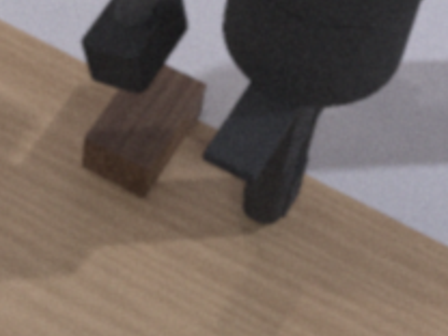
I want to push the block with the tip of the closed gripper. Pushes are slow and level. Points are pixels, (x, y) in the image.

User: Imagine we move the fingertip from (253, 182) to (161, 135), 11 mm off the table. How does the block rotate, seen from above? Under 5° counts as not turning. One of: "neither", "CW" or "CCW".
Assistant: neither
